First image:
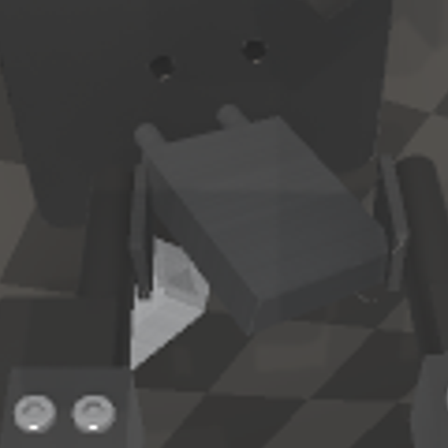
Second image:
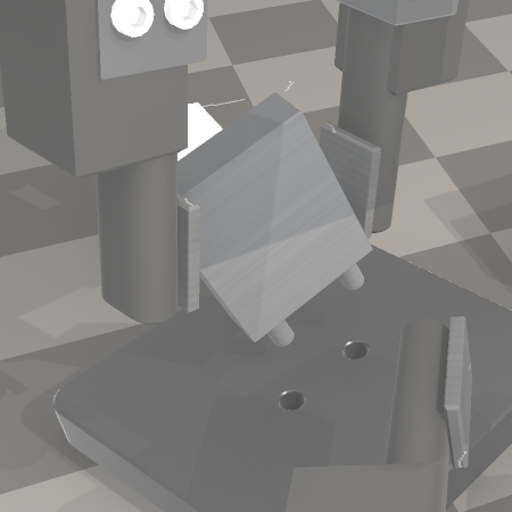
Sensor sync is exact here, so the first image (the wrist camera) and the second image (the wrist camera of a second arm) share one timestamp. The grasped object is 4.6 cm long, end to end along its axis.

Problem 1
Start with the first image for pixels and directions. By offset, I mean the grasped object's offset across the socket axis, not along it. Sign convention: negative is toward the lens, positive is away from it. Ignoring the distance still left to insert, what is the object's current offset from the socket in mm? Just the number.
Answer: 5

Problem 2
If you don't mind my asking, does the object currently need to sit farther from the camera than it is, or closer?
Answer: closer

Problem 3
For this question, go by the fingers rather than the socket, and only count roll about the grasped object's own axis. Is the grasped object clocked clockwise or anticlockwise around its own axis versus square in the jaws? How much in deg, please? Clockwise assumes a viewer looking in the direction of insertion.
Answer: Clockwise, 14.9°

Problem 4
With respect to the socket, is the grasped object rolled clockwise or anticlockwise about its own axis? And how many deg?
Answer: Clockwise, 13.5°

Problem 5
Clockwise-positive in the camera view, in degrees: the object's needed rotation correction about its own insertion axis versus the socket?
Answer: -13.5°

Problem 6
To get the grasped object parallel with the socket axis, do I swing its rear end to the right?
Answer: No

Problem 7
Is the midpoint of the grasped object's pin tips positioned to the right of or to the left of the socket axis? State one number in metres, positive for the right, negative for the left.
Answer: -0.008

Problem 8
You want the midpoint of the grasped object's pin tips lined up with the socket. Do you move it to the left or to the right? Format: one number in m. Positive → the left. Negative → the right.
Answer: -0.008

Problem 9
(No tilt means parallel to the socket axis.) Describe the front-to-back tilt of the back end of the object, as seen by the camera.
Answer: Leaning away from the camera

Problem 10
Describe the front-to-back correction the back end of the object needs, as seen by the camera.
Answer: Leaning toward the camera

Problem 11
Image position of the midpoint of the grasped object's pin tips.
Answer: (184, 120)

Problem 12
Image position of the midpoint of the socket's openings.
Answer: (208, 59)

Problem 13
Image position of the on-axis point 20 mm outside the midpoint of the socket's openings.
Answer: (234, 129)

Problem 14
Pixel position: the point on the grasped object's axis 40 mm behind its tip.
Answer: (306, 267)

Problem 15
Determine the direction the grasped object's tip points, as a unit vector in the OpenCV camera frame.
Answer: [-0.52, -0.63, 0.57]

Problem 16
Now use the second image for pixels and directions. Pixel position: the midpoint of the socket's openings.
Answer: (324, 374)

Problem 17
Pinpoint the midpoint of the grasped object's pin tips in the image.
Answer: (320, 311)

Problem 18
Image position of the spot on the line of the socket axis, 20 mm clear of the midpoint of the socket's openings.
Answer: (310, 297)

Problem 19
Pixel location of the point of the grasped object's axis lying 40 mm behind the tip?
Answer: (233, 174)

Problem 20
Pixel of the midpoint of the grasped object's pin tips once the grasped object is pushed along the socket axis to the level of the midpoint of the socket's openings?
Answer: (326, 343)

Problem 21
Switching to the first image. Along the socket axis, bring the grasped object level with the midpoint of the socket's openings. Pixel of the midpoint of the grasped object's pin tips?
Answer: (175, 91)

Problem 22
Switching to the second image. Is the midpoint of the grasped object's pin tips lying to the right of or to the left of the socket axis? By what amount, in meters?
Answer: Right, 0.001 m

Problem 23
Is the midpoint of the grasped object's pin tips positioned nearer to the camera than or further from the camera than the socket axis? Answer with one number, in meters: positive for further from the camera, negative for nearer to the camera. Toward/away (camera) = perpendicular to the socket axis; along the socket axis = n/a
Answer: 0.009

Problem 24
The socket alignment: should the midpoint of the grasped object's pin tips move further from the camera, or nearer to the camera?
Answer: Nearer

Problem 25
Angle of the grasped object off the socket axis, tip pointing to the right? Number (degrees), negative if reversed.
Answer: 14.9

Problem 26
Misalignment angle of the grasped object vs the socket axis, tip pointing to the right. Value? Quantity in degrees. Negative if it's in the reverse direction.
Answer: 14.9
